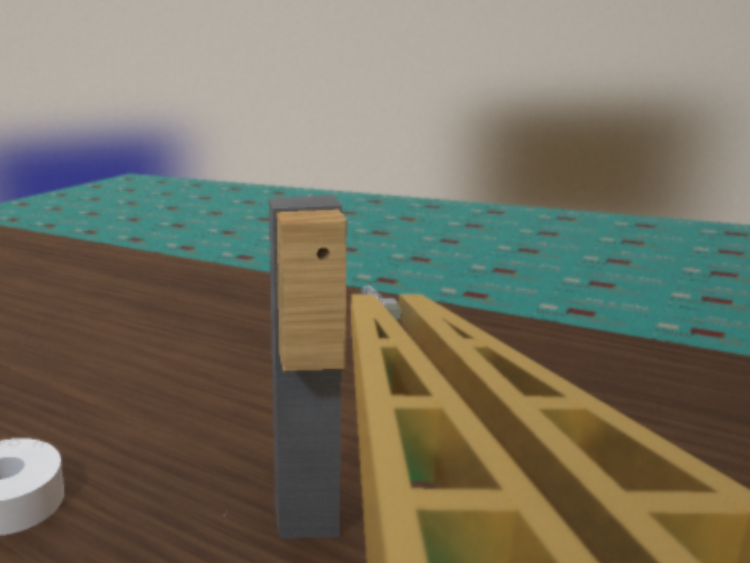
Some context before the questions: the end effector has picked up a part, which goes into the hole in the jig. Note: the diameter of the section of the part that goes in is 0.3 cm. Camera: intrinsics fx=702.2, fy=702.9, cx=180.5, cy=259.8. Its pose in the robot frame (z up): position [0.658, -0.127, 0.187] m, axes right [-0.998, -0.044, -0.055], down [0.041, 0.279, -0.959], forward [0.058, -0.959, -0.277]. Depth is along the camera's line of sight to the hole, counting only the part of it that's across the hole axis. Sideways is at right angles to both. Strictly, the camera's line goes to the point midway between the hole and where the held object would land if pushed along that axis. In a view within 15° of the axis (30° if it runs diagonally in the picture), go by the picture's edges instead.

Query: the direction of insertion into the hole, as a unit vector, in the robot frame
[0.00, -1.00, 0.00]
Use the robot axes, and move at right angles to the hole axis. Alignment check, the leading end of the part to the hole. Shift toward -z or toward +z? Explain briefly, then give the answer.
Move to the right ≈ -4.8 mm, along [-0.87, 0.00, 0.49]
Move away from the viewer ≈ 11.3 mm, along [-0.49, 0.00, -0.87]
z: -4.8 × 0.49 + 11.3 × -0.87 = -12.2 mm
Final answer: -z
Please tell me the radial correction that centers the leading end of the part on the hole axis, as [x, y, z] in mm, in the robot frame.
[-1.4, 0.0, -12.2]
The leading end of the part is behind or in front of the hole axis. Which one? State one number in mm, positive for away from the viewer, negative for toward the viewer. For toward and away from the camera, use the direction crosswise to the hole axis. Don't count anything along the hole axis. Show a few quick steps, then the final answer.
Tip at (367, 291), hole at (323, 253)
Gap along the axis ≈ 74.6 mm
Pushed straight in, it lands at (319, 217)
Its miss has a component of 33.2 px toward the viewer
Scale that way ≈ 2.94 px/mm
Offset = 33.2 / 2.94 = 11.3 mm
Final answer: -11.3
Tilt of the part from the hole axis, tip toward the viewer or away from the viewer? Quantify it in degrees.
Hard to tell from this view: probably between 36 degrees toward and 48 degrees away. A closer look or another angle would help.
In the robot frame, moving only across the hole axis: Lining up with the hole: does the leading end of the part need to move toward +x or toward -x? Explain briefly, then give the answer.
Move to the right ≈ -4.8 mm, along [-0.87, 0.00, 0.49]
Move away from the viewer ≈ 11.3 mm, along [-0.49, 0.00, -0.87]
x: -4.8 × -0.87 + 11.3 × -0.49 = -1.4 mm
Final answer: -x
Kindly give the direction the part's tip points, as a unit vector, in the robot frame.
[0.03, -1.00, -0.09]
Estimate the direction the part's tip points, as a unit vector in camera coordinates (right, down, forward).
[0.02, -0.19, 0.98]
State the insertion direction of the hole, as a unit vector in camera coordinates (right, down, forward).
[0.04, -0.28, 0.96]
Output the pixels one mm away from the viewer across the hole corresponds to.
2.9
